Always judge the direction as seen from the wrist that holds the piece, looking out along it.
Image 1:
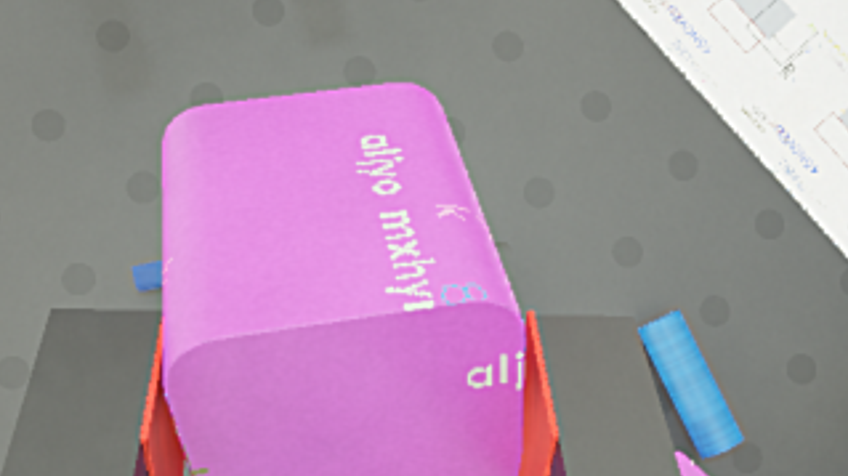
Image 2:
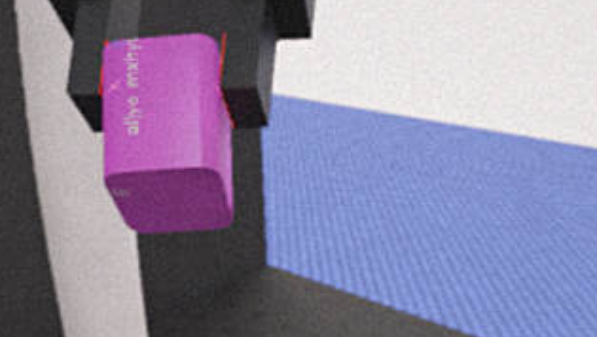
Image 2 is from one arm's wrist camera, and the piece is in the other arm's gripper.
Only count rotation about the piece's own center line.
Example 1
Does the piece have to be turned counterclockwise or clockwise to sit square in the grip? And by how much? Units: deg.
6° clockwise
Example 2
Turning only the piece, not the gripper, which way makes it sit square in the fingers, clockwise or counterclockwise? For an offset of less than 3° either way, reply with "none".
Clockwise
